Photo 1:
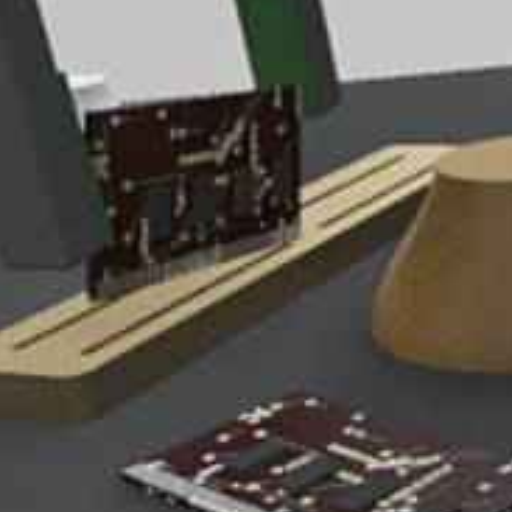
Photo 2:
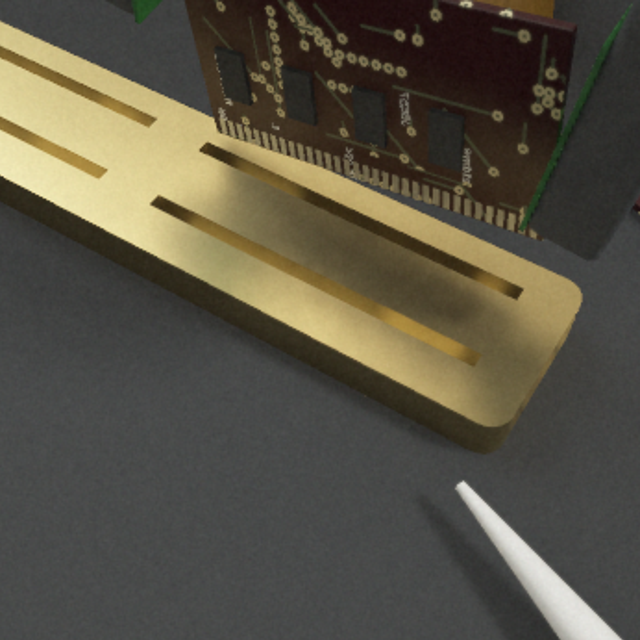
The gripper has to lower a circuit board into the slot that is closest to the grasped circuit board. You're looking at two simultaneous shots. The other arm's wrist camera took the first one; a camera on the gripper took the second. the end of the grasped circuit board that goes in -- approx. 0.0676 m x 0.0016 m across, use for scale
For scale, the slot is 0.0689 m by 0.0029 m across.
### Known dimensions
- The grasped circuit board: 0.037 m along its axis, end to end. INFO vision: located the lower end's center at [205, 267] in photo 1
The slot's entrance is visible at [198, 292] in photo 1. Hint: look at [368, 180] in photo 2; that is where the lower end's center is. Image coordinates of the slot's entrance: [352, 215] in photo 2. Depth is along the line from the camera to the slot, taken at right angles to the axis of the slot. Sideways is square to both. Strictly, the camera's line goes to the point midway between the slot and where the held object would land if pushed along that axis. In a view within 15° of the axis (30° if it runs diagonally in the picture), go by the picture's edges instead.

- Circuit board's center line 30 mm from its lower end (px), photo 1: [204, 129]
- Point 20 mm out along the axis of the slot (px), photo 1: [186, 204]
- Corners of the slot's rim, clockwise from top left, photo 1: [76, 354], [285, 242], [296, 243], [88, 355]
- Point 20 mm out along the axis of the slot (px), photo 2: [353, 132]
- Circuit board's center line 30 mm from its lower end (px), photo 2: [355, 22]
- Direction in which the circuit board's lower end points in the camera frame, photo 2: [0.13, 0.53, 0.84]
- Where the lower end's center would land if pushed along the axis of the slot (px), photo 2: [367, 204]
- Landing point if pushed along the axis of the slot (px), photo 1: [209, 295]
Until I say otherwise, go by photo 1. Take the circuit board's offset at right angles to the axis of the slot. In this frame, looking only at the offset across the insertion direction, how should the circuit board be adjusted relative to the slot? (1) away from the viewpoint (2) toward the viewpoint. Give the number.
1
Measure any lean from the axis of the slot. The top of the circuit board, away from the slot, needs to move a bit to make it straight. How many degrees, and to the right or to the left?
6.6° to the left
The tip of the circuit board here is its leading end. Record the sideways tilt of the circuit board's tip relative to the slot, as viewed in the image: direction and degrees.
Left, 6.6°
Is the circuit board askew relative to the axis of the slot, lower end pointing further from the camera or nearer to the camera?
Nearer
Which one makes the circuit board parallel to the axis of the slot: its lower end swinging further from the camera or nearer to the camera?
Further
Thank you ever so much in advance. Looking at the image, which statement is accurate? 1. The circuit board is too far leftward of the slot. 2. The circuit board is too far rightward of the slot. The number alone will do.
2
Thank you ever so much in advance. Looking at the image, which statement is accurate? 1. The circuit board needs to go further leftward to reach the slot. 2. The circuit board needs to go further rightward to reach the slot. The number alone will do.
1
